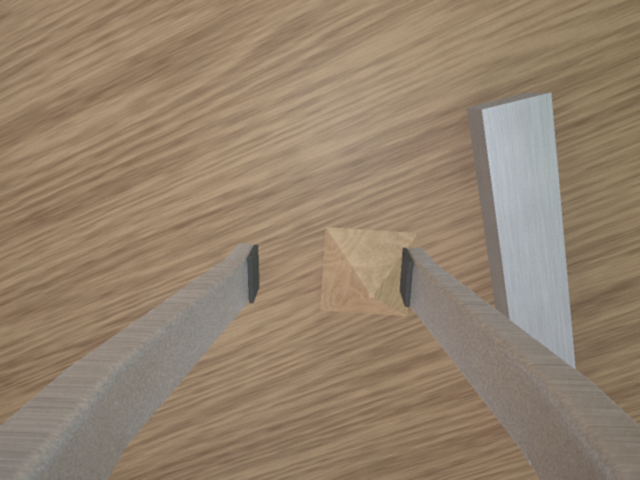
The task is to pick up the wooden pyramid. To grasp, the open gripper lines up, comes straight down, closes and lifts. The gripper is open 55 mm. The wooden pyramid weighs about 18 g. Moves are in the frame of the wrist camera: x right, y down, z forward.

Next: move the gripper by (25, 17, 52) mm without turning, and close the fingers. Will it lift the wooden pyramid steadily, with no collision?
No.

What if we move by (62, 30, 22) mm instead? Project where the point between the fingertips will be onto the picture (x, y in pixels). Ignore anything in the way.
(470, 333)

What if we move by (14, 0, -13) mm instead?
(369, 269)

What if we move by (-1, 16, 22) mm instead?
(326, 301)

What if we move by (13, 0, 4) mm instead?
(362, 267)
